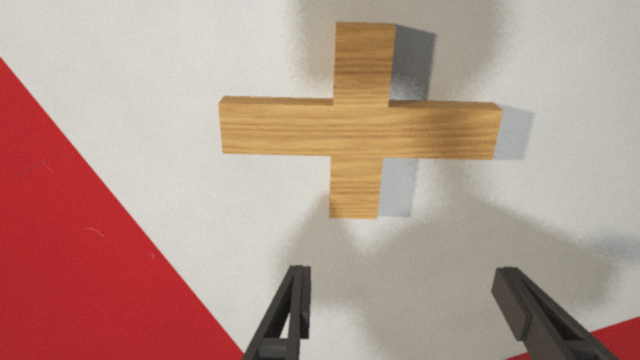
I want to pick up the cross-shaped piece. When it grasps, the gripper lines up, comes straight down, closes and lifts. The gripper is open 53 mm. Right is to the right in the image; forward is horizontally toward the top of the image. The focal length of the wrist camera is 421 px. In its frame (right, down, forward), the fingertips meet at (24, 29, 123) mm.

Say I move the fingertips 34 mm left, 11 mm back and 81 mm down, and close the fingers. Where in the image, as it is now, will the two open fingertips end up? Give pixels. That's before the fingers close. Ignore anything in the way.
(244, 185) and (355, 186)

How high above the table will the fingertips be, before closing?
6 mm

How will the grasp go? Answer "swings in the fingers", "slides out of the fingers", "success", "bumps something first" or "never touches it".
bumps something first

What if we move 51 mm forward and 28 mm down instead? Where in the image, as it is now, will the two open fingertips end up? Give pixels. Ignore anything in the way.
(312, 80) and (490, 81)

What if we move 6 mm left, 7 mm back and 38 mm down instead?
(298, 226) and (437, 227)

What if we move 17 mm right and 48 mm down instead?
(357, 199) and (492, 199)
